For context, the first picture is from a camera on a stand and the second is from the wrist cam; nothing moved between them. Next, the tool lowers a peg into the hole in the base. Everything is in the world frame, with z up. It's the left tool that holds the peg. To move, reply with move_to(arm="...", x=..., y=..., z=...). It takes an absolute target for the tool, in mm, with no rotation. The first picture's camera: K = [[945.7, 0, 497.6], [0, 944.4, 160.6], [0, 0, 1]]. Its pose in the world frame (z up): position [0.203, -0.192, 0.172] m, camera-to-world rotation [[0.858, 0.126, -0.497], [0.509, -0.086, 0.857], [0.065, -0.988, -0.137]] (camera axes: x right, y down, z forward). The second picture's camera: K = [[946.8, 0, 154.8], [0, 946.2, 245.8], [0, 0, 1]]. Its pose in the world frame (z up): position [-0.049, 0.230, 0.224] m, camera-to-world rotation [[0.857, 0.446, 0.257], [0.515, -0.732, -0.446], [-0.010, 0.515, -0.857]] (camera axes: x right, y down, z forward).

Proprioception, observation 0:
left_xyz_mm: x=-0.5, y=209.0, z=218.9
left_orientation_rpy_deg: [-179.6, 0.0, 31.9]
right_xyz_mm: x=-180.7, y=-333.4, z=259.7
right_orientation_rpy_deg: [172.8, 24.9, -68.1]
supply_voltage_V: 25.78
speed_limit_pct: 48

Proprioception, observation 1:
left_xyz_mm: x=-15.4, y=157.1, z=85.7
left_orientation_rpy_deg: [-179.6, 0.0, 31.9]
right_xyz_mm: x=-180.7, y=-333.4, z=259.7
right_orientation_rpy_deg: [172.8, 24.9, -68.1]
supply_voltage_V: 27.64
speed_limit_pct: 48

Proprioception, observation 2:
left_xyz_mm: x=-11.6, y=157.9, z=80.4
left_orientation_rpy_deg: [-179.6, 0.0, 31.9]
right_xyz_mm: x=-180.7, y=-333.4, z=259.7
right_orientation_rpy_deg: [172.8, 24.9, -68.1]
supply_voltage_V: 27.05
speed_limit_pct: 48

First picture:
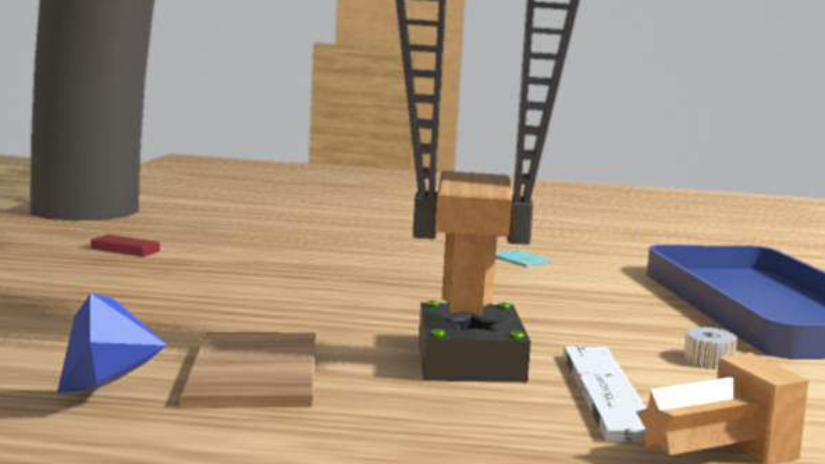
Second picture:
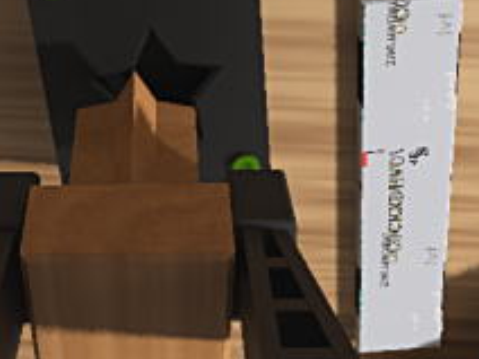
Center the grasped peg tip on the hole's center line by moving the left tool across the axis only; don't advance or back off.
move_to(arm="left", x=-9.5, y=162.2, z=80.4)
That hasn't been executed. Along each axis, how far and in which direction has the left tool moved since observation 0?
x=-11.1, y=-51.1, z=-138.5
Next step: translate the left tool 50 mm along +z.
move_to(arm="left", x=-11.6, y=157.9, z=130.4)
